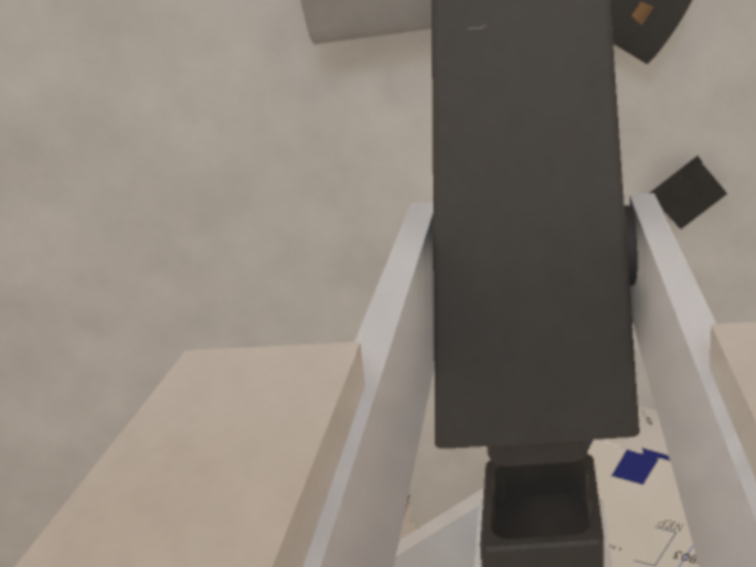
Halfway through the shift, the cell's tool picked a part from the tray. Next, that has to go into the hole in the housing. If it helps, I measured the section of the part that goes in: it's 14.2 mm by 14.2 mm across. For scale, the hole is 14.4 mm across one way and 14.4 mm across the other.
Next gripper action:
It's lined up and straight, so guide it straight in.
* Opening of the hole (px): (540, 496)
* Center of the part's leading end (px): (538, 429)
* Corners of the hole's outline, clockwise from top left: (493, 463), (585, 457), (594, 533), (489, 540)
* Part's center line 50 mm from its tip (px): (525, 89)
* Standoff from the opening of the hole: 11.6 mm
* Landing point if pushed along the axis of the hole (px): (540, 496)
